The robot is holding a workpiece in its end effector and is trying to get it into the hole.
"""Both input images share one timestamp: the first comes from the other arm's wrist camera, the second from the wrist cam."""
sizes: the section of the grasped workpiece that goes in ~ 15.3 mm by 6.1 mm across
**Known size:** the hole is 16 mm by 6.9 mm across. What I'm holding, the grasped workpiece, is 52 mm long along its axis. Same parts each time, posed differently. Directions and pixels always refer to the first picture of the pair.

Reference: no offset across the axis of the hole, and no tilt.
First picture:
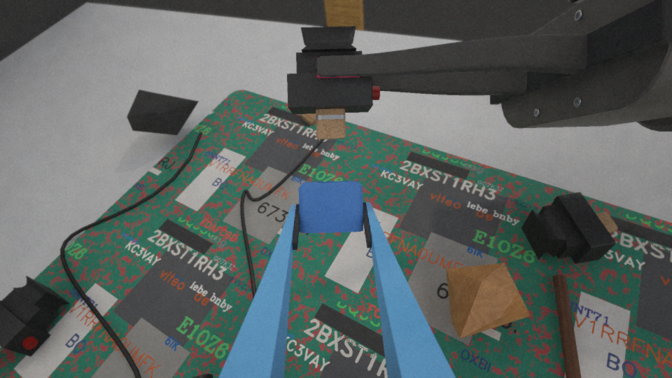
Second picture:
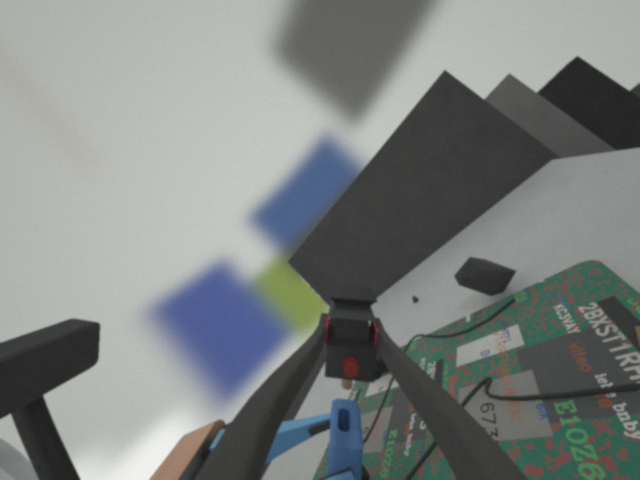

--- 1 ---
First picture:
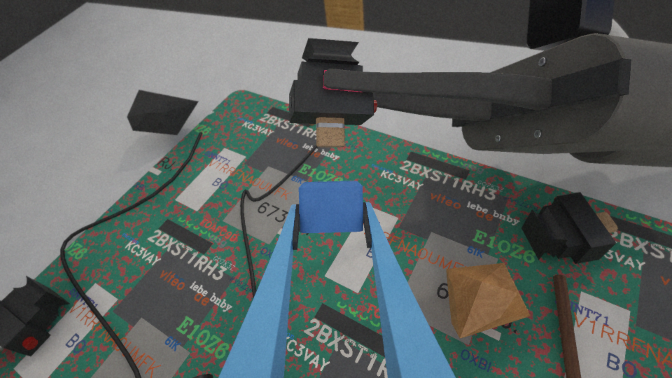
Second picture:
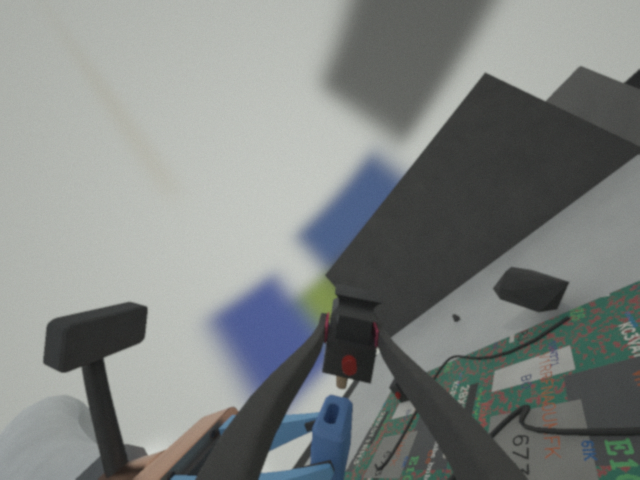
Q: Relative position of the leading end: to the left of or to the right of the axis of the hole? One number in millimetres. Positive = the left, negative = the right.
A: 0
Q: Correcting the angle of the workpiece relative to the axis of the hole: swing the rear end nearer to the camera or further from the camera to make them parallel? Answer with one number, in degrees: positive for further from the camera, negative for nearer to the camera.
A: -6.7
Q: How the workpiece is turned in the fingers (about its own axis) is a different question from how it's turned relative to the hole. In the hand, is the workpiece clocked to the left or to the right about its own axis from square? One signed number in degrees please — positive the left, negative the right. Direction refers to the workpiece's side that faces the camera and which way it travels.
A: 0.1
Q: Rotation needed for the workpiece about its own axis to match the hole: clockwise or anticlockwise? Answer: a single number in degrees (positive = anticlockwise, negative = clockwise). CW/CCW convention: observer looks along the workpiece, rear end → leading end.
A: -12.2

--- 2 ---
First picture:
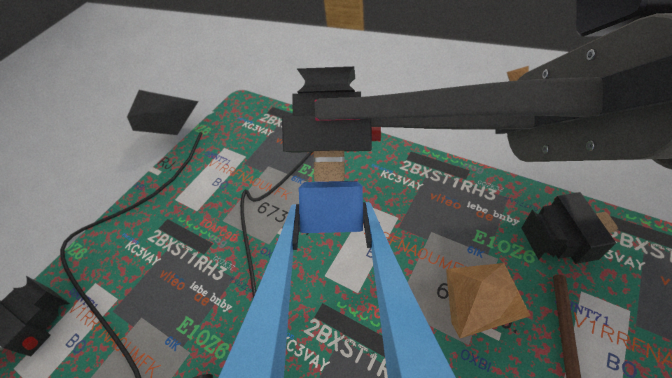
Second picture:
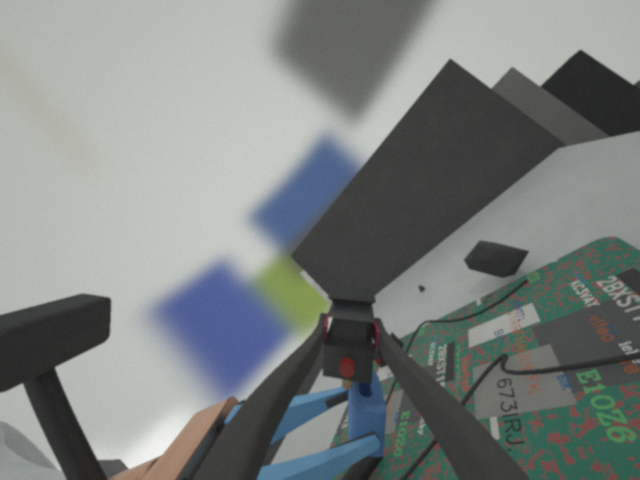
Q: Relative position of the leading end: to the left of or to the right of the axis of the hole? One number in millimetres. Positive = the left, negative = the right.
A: 1
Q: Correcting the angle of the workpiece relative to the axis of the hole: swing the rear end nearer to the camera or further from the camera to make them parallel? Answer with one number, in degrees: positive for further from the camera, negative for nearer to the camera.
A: 0.4
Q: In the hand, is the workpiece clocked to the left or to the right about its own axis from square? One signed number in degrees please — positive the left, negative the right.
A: 5.1
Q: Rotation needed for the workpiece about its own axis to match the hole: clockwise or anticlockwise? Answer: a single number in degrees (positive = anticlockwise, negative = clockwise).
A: 5.1

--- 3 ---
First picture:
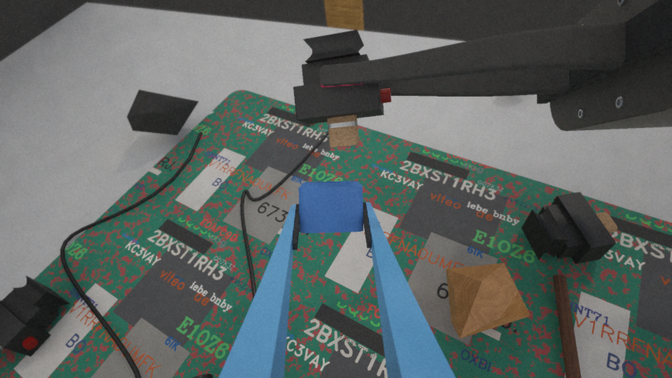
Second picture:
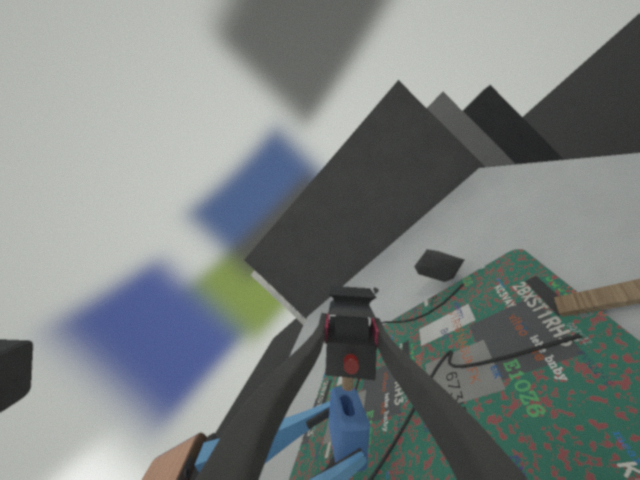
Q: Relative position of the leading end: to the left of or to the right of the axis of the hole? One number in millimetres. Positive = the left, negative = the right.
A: -7
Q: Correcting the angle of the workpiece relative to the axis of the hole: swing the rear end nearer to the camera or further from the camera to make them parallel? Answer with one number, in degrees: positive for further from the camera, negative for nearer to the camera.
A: 0.1
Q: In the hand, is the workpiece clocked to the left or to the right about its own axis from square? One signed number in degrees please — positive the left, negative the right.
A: 0.0
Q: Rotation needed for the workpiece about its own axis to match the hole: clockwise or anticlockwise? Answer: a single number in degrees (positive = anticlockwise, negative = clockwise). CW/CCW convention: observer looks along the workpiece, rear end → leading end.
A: 12.6

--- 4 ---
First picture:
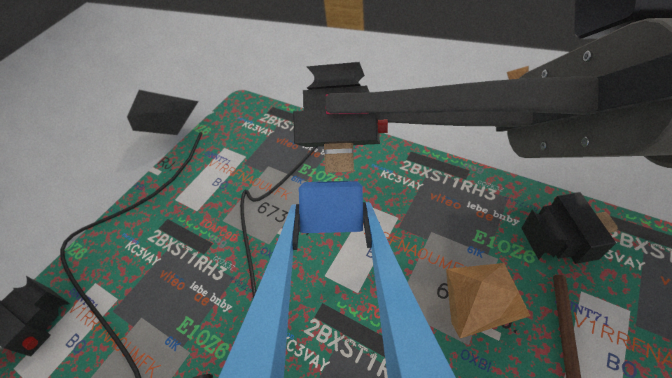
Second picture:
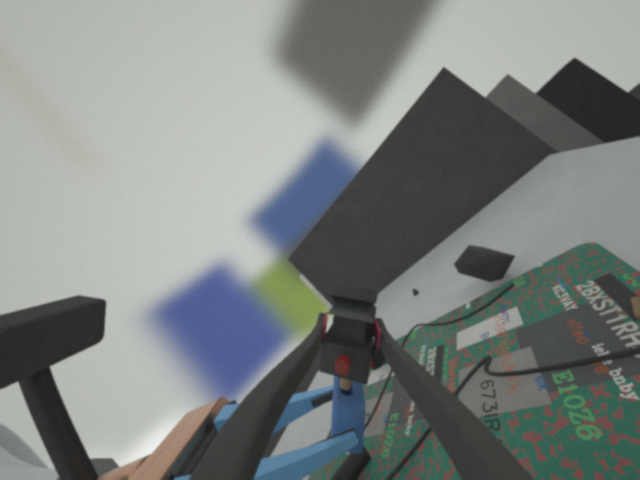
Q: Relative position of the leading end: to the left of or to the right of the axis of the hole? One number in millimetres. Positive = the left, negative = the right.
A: -4
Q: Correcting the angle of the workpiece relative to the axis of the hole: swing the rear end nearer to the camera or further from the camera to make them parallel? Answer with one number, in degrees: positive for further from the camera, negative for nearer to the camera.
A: -1.9
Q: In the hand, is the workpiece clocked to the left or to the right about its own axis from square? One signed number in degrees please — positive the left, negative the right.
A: 11.3
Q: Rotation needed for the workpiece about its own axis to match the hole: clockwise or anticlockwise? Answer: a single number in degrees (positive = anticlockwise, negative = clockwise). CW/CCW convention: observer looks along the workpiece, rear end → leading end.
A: 11.3
